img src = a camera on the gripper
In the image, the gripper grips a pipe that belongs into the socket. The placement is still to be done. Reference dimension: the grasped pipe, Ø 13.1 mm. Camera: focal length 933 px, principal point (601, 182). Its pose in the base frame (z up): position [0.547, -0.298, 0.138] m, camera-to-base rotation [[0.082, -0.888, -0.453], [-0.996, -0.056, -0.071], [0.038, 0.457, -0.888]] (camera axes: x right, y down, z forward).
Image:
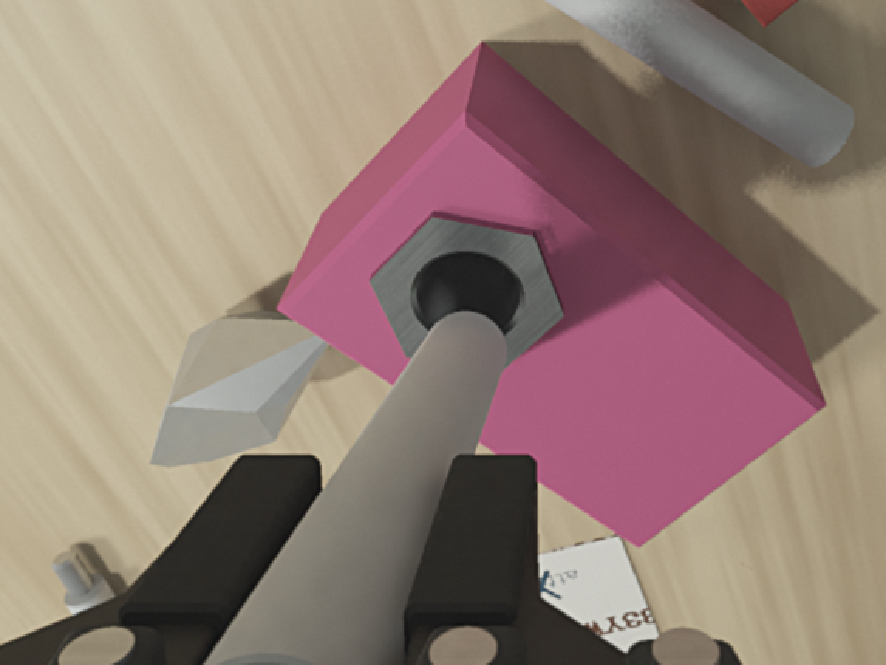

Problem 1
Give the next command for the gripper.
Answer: Tilt the pipe's tail end 6 deg to the right and 20 deg away from the viewer, pivoting on its tip. Shift the pipe 8 mm toward the viewer. Then slide it straight in.
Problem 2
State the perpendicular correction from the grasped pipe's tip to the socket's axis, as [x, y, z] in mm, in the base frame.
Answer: [7.7, 0.1, 0.0]
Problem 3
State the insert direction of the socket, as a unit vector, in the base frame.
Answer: [0.00, 0.00, -1.00]
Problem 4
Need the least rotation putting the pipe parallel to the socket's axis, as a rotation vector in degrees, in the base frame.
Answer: [4, -21, 0]
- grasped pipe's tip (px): (466, 351)
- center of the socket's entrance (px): (467, 299)
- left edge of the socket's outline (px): (415, 292)
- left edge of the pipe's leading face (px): (425, 345)
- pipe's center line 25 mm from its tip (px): (439, 405)
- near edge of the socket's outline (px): (474, 255)
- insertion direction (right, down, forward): [-0.04, -0.46, 0.89]
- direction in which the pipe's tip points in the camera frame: [0.00, -0.11, 0.99]
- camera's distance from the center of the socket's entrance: 15.2 cm
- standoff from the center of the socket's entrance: 4 mm
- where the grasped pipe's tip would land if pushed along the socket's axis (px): (467, 338)
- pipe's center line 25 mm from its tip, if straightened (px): (449, 464)
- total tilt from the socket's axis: 21 deg
